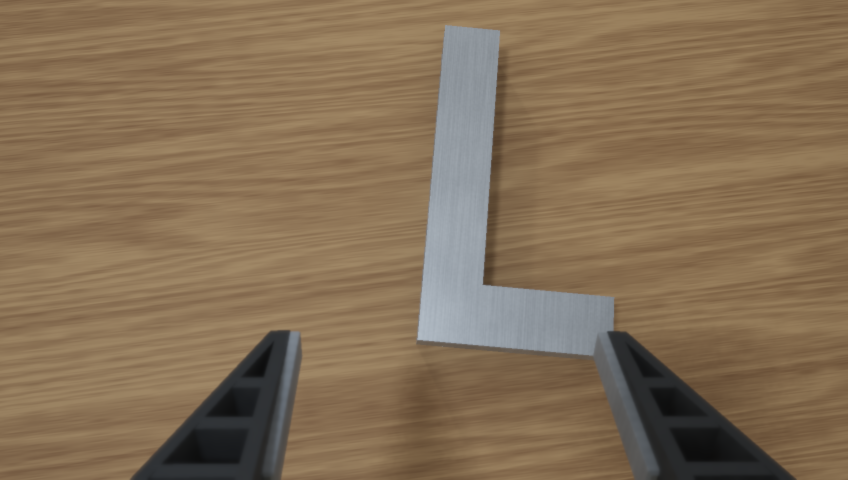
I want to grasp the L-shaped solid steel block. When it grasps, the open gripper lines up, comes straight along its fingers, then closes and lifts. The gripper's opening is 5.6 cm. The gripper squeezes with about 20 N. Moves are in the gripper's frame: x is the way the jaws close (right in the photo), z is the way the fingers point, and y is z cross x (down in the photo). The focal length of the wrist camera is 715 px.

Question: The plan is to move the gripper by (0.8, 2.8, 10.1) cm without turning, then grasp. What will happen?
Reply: It's held firmly, and lifts cleanly.

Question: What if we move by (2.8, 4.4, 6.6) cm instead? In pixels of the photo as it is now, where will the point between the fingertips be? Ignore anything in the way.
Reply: (522, 312)

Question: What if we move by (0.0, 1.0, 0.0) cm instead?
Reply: (446, 381)

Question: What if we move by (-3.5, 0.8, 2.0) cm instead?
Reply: (280, 311)

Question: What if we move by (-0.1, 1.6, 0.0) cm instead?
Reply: (439, 403)

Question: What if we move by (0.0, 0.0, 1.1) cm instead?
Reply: (446, 309)

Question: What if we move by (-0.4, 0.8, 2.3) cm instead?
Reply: (423, 303)

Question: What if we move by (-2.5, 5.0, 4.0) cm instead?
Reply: (342, 389)

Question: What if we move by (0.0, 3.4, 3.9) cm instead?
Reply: (435, 346)
